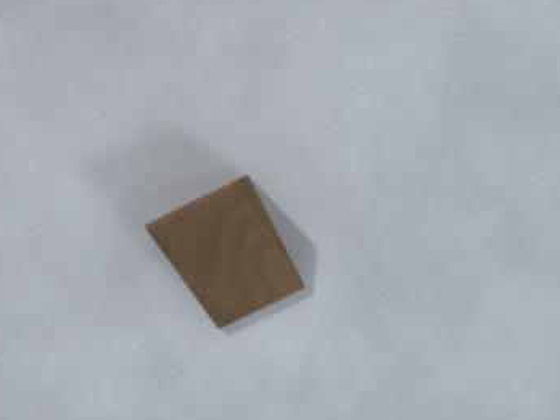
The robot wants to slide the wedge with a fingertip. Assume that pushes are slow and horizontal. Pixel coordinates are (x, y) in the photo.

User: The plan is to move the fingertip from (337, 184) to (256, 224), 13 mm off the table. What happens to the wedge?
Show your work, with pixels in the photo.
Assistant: In the photo, it goes mostly left.
The center of mass is at (222, 241).
The push's line passes through the center of mass.
Pushing left, through the center of mass, slides it with almost no turn.
Answer: It slides along with almost no turn.
